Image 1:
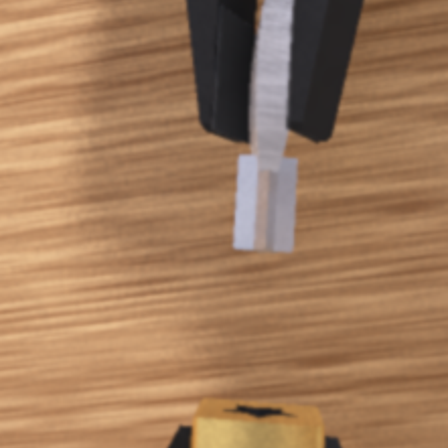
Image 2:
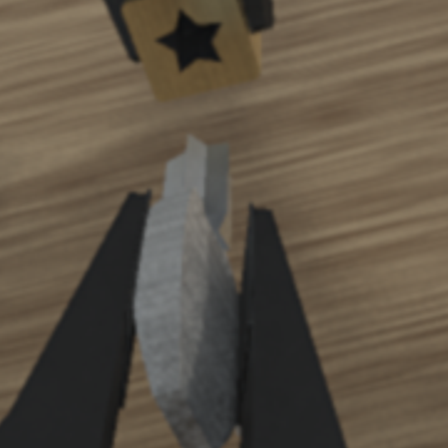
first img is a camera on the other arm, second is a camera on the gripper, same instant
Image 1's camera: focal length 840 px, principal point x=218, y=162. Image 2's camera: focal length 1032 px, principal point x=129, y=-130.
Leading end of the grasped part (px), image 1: x=262, y=251
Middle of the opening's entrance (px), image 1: x=259, y=411
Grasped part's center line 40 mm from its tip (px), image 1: x=274, y=39
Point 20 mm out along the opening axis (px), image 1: x=266, y=291
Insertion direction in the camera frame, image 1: [-0.06, 0.99, -0.13]
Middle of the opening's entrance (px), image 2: x=191, y=41
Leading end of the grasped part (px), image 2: x=202, y=160
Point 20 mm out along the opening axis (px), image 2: x=184, y=98
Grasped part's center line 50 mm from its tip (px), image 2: x=184, y=421
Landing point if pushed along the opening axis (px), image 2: x=209, y=76
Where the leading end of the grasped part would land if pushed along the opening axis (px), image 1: x=253, y=404
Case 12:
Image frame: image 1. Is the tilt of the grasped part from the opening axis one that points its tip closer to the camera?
Yes
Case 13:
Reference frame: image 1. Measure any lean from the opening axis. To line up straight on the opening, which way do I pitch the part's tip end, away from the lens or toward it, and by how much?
Away from the lens, 2°
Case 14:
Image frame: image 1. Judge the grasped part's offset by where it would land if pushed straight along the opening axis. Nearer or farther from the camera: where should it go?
nearer
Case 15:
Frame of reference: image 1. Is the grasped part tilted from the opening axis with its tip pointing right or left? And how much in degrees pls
0°
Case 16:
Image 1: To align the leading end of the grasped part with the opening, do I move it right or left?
Right
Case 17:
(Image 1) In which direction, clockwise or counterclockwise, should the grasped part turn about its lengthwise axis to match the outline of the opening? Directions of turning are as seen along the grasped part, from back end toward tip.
Clockwise
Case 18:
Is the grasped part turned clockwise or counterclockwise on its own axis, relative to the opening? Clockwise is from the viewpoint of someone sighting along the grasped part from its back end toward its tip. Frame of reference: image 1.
Counterclockwise
